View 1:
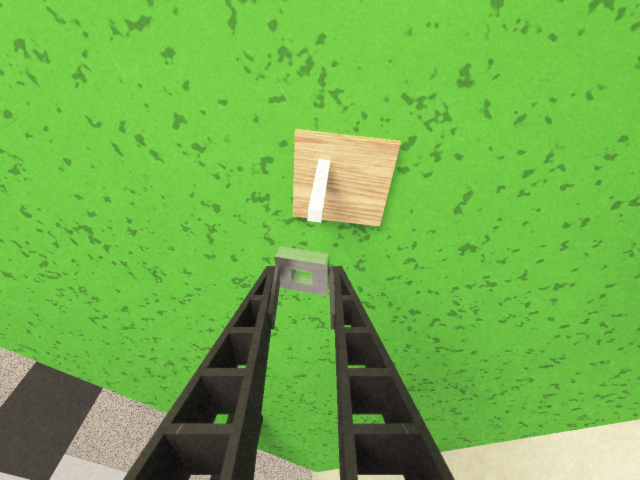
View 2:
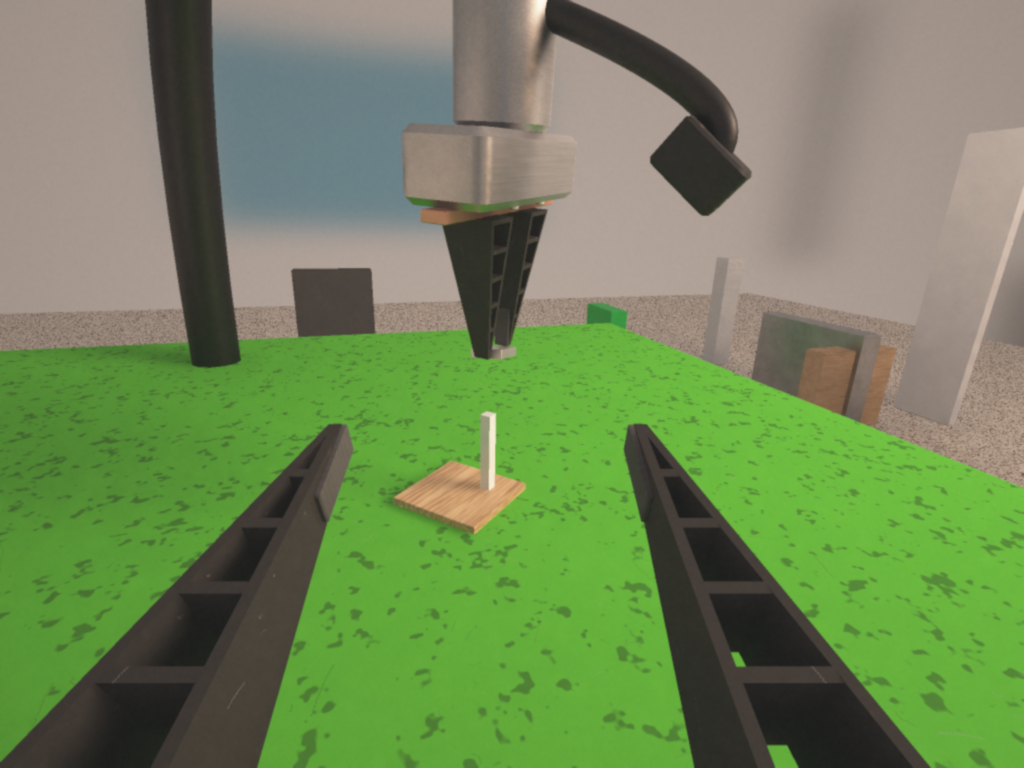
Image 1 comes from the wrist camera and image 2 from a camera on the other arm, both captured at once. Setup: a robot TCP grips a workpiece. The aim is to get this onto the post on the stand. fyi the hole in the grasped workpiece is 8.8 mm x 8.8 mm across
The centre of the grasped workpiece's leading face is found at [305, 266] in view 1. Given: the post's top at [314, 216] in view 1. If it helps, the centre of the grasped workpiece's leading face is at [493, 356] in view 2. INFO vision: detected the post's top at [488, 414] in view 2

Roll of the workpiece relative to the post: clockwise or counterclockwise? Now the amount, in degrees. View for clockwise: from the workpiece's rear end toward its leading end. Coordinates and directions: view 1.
counterclockwise, 4 degrees

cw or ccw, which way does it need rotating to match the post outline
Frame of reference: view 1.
cw

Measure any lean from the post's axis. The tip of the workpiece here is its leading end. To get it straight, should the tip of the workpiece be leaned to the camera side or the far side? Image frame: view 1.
Lean it 6° to the far side.

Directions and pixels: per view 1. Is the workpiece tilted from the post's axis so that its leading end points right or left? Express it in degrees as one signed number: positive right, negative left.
+6

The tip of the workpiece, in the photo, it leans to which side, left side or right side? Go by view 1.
right

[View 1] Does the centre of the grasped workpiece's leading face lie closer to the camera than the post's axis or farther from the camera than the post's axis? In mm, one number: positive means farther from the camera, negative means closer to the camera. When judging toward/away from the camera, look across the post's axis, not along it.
-3.8

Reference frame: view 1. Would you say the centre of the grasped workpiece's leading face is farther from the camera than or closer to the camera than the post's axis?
closer

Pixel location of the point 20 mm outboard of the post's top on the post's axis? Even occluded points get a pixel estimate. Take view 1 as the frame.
[310, 241]

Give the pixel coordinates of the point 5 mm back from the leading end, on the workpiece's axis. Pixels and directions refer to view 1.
[302, 275]

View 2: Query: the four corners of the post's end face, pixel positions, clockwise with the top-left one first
[480, 414], [486, 411], [495, 413], [489, 417]

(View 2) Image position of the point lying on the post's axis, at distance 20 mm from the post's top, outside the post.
[488, 385]

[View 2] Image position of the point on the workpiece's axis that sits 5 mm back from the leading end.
[493, 348]

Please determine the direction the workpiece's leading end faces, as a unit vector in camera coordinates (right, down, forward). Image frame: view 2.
[0.01, 0.99, 0.17]

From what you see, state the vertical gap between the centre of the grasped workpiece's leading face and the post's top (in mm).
39.5 mm

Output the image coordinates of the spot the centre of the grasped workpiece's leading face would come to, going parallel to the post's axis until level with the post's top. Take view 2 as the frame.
[493, 415]

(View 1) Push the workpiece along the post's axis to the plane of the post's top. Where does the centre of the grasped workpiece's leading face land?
[315, 210]

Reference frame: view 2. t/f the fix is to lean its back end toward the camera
true

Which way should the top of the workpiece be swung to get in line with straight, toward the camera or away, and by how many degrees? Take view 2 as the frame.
Toward the camera, 9°
